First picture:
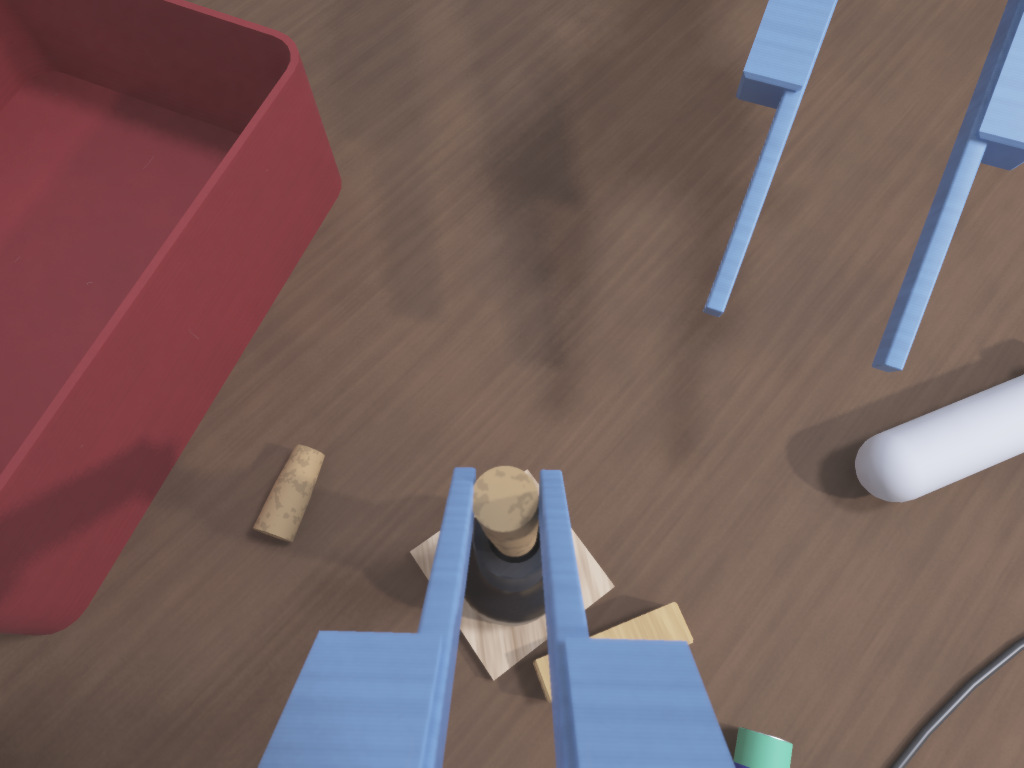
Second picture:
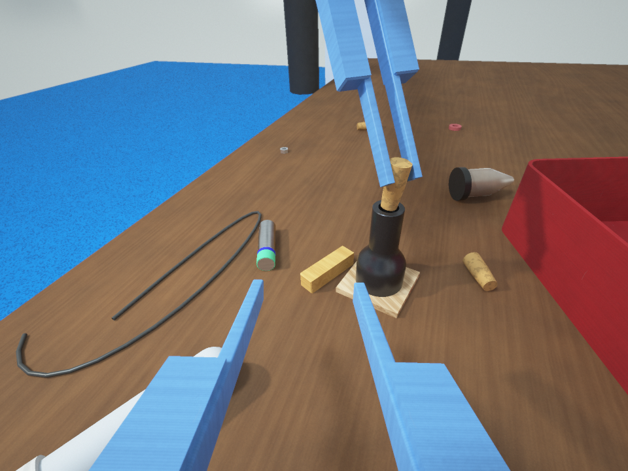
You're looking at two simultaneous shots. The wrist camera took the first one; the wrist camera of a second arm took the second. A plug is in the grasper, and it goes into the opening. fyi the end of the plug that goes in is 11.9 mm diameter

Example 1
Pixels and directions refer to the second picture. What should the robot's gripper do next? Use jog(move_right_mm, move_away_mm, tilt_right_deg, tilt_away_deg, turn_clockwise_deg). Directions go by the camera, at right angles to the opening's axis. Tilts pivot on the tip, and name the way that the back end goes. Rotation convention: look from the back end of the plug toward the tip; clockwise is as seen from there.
jog(0.0, -0.1, -6, 0, 0)

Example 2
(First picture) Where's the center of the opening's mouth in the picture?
(514, 535)

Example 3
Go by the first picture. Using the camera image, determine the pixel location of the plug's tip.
(514, 534)

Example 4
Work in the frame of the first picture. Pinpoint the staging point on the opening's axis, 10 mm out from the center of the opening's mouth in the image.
(515, 526)

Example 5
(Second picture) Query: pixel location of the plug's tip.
(388, 206)

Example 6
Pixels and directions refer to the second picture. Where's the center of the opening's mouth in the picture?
(388, 207)

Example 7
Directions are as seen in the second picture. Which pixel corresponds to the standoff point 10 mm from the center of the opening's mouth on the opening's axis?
(390, 192)

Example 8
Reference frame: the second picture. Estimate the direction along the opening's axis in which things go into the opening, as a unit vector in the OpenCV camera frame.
[0.03, 0.79, 0.62]

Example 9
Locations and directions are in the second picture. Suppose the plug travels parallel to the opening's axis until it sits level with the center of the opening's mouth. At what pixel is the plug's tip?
(388, 207)

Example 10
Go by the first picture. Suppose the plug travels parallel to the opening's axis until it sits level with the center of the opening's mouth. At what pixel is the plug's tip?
(514, 535)

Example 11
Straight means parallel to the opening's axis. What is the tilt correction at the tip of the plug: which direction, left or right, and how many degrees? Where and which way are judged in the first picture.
Left, 5°

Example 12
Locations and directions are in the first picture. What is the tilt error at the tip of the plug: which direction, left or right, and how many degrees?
Right, 5°
